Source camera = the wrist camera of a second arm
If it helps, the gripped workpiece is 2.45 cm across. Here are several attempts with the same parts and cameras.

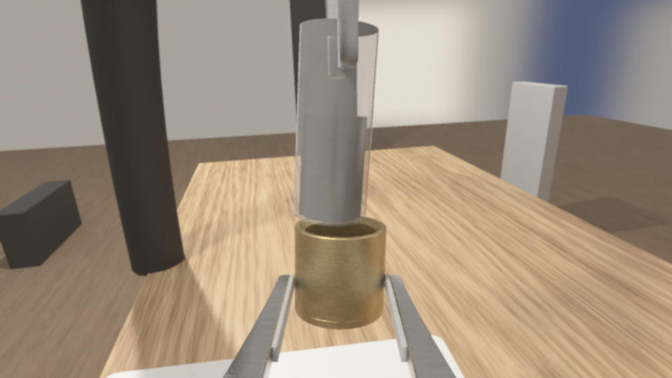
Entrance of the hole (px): (340, 224)

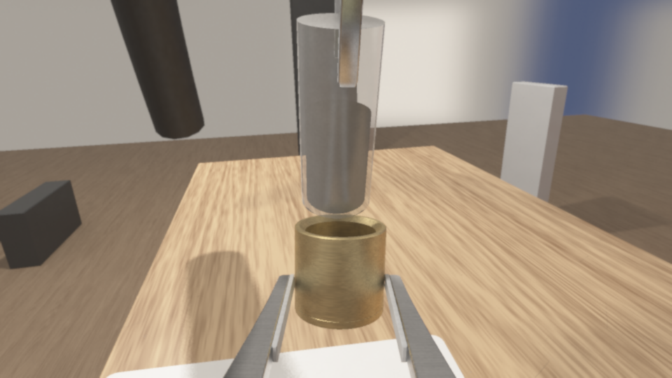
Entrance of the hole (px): (340, 224)

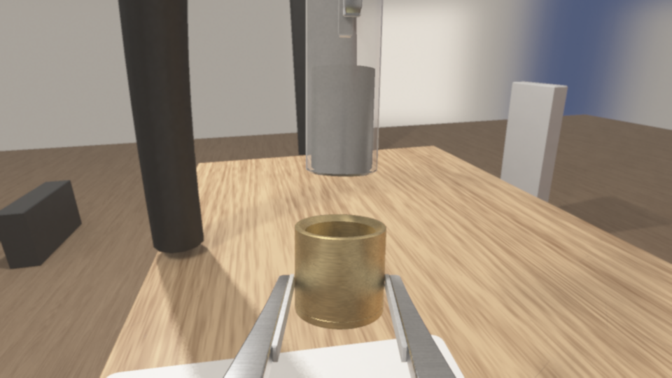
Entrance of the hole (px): (340, 224)

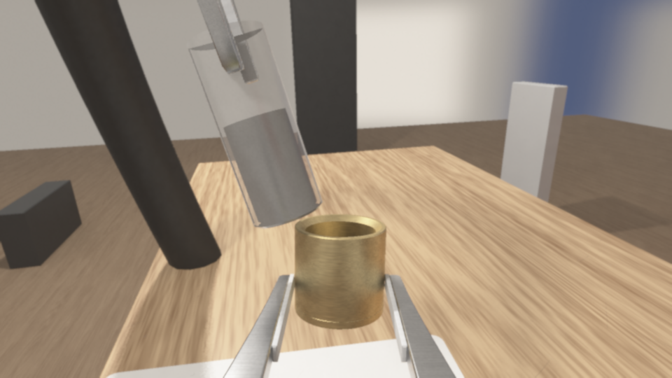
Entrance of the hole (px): (340, 224)

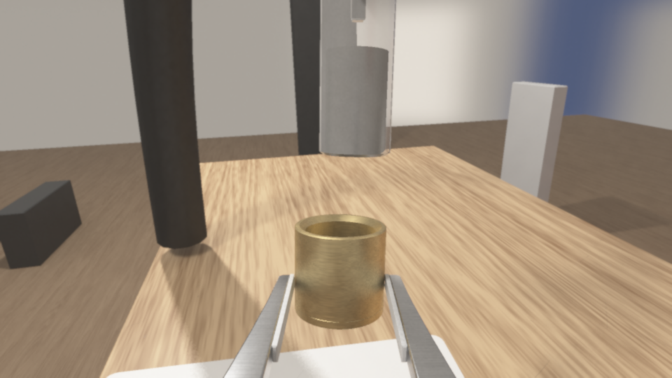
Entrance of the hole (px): (340, 224)

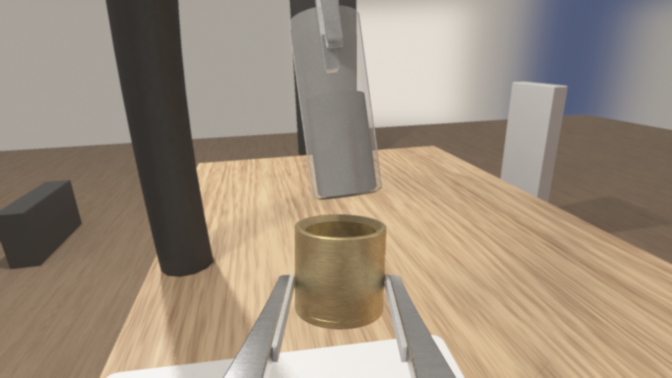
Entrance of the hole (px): (340, 224)

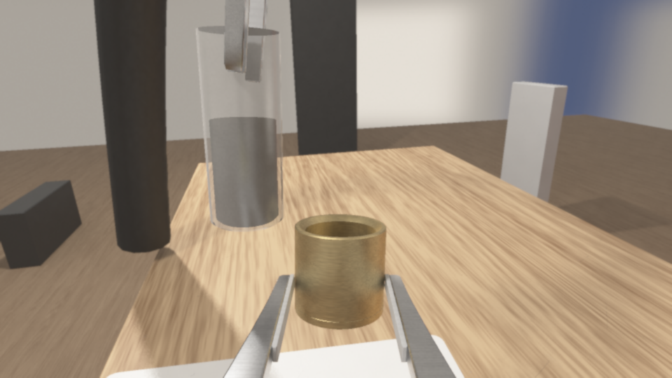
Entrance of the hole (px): (340, 224)

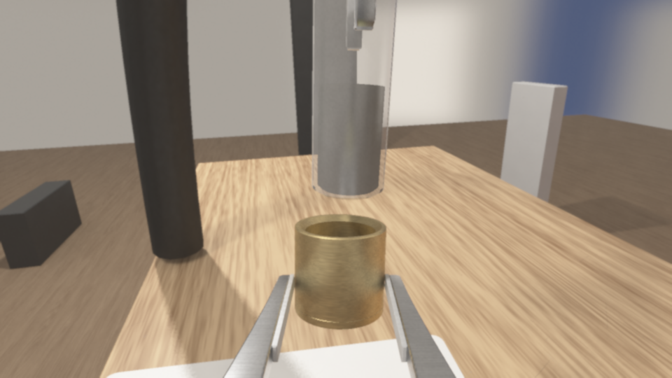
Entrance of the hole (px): (340, 224)
